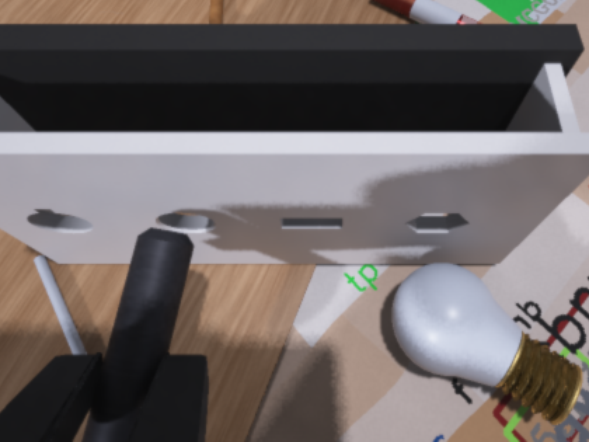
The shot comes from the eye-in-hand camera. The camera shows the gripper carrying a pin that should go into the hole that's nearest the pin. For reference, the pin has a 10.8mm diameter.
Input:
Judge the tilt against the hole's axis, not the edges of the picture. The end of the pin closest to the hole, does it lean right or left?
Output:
It leans right.
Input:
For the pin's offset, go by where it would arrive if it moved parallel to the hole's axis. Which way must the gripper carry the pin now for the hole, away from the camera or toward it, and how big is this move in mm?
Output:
Away from the camera, 8 mm.
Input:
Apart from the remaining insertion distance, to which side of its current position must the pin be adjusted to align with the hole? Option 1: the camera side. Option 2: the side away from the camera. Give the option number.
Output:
2
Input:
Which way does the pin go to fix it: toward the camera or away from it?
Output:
Away from the camera, 8 mm.
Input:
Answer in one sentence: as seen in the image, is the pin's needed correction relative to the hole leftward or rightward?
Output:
Its needed correction is rightward.
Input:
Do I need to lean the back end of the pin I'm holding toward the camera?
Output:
Yes.
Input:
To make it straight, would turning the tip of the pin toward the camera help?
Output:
No
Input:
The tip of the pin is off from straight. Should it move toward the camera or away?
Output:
away
